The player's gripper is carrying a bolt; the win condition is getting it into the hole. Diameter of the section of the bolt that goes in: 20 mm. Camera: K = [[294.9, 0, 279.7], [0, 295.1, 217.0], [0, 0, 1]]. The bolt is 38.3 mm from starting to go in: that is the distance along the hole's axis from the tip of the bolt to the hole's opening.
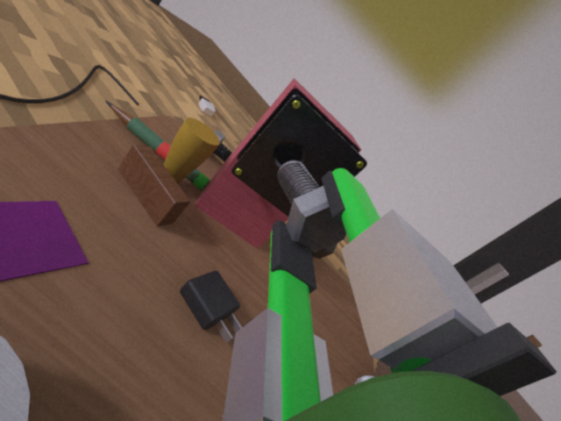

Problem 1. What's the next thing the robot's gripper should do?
Swing the bolt's tail end 17° left and 8° closer to the camera, pivoting on its leading end. Move the bolt 0.0013 m left and 0.0013 m farther from the camera. Then guide it straight in.
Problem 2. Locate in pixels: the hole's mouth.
(289, 155)
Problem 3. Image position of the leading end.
(291, 173)
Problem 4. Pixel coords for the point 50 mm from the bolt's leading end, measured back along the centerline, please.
(320, 219)
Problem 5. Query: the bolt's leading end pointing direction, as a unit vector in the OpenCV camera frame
[-0.28, -0.60, 0.75]
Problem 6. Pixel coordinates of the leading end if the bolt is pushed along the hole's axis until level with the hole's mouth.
(290, 153)
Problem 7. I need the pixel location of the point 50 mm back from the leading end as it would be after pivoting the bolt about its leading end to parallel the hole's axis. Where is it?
(291, 212)
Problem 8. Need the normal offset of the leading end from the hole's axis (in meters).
0.0019 m
